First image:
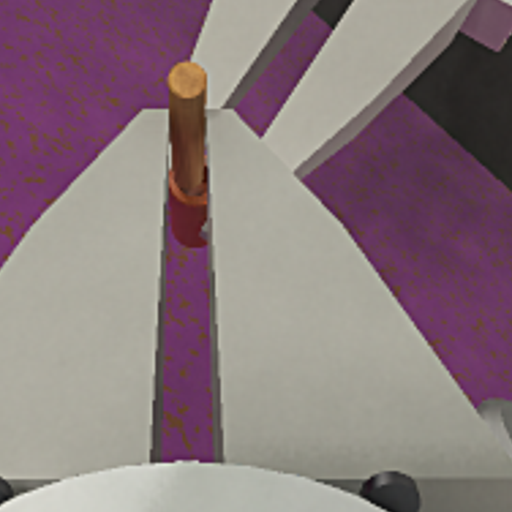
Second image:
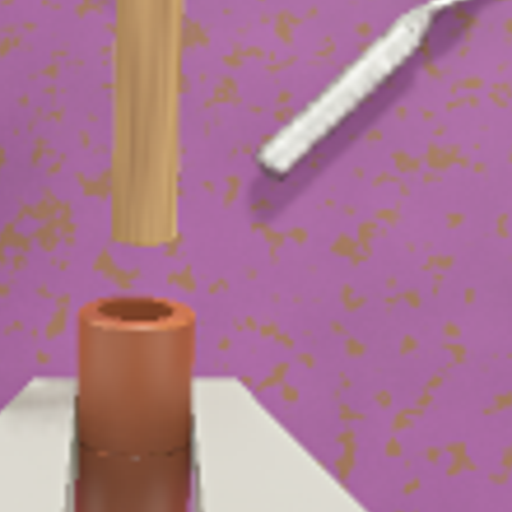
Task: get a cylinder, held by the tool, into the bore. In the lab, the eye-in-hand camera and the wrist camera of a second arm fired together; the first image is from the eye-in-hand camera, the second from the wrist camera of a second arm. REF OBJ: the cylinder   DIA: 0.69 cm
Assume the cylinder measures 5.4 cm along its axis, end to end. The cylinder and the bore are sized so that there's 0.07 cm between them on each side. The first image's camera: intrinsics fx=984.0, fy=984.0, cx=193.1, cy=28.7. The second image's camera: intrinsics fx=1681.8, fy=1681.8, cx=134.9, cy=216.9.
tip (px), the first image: (187, 175)
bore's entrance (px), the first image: (194, 179)
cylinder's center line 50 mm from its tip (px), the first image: (187, 87)
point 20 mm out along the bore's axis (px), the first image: (194, 150)
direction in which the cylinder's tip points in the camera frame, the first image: [0.00, 0.44, 0.90]
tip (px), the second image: (143, 239)
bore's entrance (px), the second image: (136, 310)
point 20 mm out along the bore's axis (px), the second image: (141, 124)
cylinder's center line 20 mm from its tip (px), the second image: (148, 52)
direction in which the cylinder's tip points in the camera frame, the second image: [-0.02, 0.97, 0.23]
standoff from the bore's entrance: 7.3 mm
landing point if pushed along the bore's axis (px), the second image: (141, 305)
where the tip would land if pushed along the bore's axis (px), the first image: (188, 184)

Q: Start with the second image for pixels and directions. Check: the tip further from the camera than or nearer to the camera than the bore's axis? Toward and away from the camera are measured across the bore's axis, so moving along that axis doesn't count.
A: further

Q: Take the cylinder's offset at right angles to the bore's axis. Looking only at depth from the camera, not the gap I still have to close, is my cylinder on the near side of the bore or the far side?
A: It's on the far side.

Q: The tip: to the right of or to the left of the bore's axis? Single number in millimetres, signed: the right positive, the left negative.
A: +0.5

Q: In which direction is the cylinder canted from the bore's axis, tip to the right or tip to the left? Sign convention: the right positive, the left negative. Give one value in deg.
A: 0

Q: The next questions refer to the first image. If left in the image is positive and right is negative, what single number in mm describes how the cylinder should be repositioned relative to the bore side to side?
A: -1.5 mm
